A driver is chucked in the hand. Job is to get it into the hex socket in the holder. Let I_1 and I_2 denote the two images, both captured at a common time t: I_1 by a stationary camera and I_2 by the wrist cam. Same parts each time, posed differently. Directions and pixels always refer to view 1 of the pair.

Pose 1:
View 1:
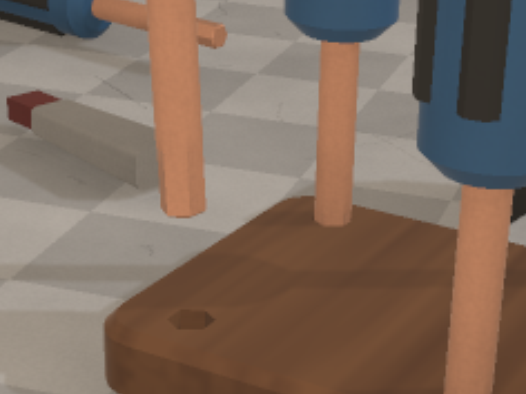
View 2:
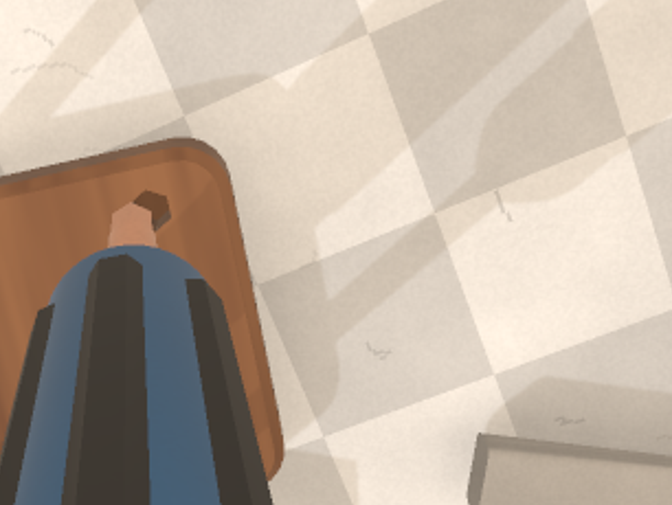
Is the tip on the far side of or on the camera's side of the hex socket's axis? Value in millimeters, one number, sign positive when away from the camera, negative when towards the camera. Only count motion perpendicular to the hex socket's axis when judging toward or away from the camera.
-3.3
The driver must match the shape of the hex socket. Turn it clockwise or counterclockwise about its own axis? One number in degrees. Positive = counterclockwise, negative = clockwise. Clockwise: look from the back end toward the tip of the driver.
10
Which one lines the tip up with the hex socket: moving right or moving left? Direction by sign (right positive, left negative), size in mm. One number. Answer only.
1.0
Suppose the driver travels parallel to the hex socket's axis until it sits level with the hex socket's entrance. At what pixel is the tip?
(184, 329)
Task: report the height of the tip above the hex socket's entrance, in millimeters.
19.3 mm

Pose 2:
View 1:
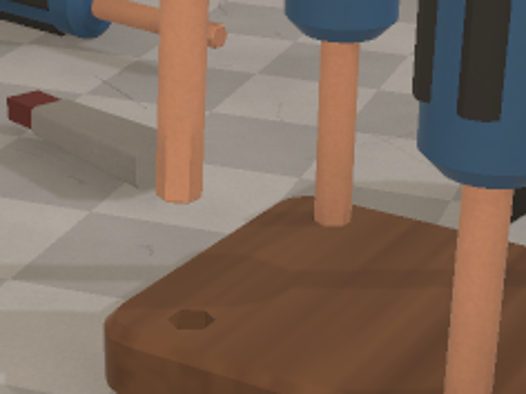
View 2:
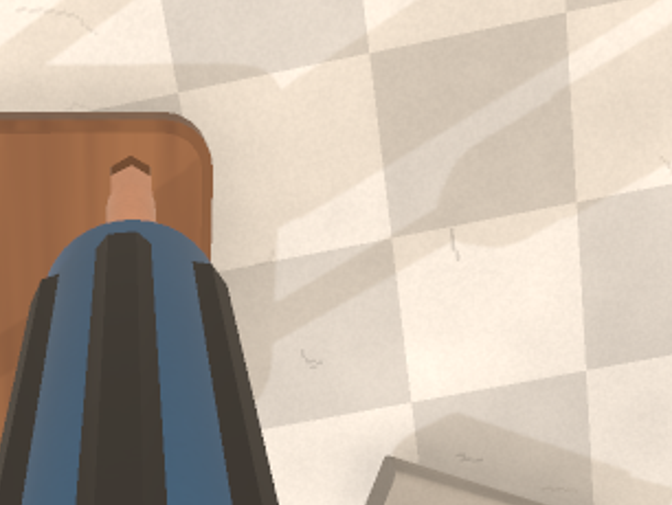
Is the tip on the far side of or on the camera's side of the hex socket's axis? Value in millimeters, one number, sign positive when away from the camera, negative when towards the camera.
-2.5
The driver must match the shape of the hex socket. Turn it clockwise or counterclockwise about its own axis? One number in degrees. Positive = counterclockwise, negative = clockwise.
2
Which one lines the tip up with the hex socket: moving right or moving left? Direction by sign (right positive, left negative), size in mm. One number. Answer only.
1.7
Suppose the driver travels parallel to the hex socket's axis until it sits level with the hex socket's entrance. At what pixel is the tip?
(180, 327)
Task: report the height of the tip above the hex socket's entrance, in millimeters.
21.2 mm

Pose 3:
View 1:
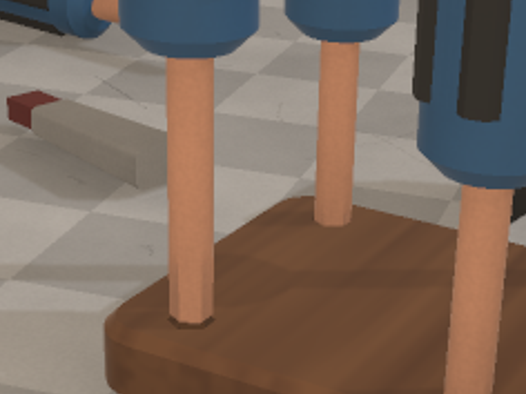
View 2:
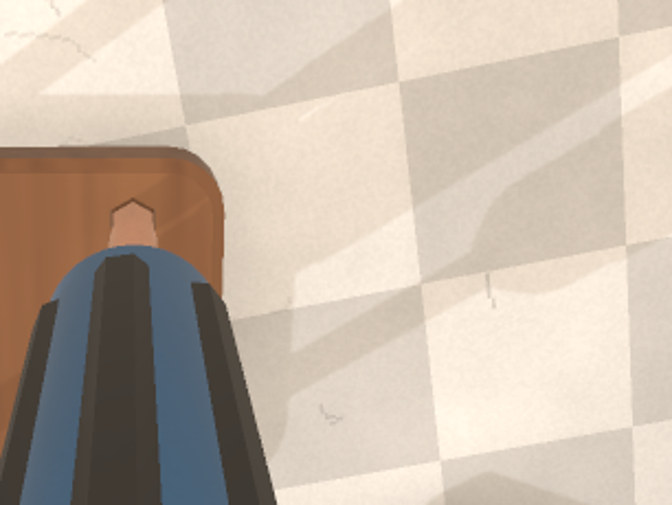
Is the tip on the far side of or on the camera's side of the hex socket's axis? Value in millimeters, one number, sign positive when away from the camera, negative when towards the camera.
0.0
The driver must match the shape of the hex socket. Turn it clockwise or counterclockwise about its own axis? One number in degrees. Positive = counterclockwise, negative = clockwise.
0
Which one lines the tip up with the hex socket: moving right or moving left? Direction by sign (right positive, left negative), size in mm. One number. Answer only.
0.0
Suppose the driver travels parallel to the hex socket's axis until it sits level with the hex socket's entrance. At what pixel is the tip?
(191, 319)
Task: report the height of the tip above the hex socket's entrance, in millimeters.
0.7 mm
